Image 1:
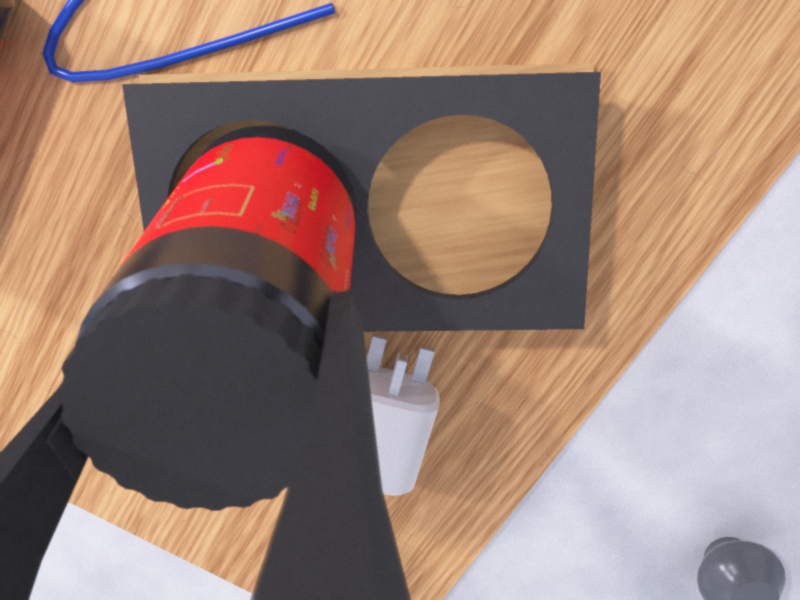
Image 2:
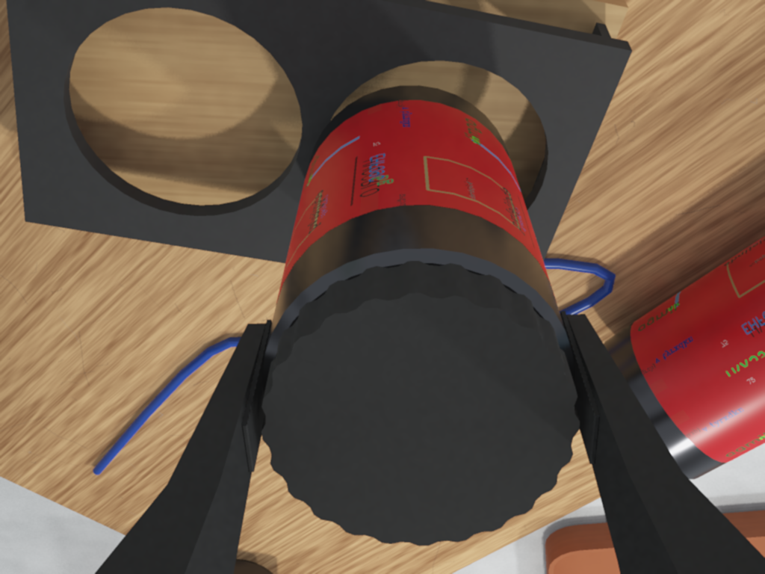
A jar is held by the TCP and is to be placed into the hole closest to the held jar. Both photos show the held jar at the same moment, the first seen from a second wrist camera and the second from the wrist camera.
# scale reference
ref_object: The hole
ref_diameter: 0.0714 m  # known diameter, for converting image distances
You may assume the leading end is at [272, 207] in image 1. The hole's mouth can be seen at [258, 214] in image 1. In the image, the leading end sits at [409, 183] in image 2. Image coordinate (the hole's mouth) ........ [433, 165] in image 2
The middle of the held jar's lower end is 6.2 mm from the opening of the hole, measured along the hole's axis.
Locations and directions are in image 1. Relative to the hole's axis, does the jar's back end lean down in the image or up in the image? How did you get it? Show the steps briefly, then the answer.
Leading end at [272, 207]
50 mm back along its center line: [249, 269]
If it were straight, that would be at [238, 239]
The difference has a component of 31.0 px down in the image
At about 3.12 px/mm, that's 31.0 / 3.12 = 9.9 mm
Its back end leans asin(9.9 / 50) = 11° that way, so its leading end points up in the image
So: Down
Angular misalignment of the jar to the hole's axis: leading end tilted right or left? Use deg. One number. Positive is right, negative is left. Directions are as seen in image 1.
-3
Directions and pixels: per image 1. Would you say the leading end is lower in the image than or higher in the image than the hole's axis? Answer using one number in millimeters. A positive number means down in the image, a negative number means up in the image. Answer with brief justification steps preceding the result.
Leading end at [272, 207], hole at [258, 214]
Gap along the axis ≈ 6.2 mm
Pushed straight in, it lands at [275, 203]
Its miss has a component of 10.9 px up in the image
Scale that way ≈ 2.57 px/mm
Offset = 10.9 / 2.57 = 4.2 mm
So: -4.2
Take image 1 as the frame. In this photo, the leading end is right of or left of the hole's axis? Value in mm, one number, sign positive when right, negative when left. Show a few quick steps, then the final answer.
Leading end at [272, 207], hole at [258, 214]
Gap along the axis ≈ 6.2 mm
Pushed straight in, it lands at [275, 203]
Its miss has a component of 17.6 px right
Scale that way ≈ 2.58 px/mm
Offset = 17.6 / 2.58 = 6.8 mm
So: +6.8
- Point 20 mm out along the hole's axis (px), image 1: [246, 226]
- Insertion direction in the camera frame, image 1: [0.03, -0.32, 0.95]
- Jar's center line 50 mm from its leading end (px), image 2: [412, 258]
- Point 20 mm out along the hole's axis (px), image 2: [436, 203]
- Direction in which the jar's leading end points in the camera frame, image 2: [0.01, -0.49, 0.87]
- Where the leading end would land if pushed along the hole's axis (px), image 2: [409, 172]
